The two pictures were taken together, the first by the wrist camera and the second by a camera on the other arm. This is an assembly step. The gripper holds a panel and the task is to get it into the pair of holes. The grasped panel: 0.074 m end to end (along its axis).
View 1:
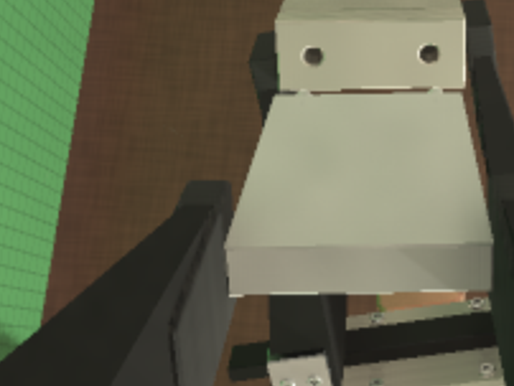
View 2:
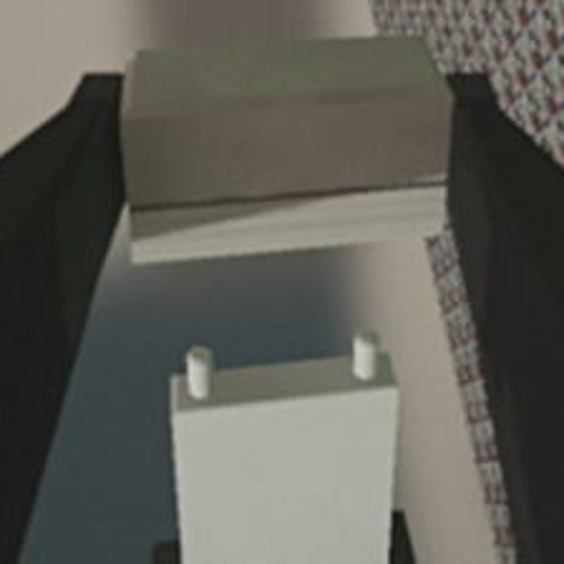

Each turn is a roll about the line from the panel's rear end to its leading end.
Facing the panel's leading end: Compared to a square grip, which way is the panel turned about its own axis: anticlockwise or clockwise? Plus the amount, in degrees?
0 degrees
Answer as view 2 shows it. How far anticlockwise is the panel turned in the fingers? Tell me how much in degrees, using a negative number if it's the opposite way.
0
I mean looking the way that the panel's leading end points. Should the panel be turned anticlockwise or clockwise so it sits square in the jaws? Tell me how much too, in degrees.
0 degrees
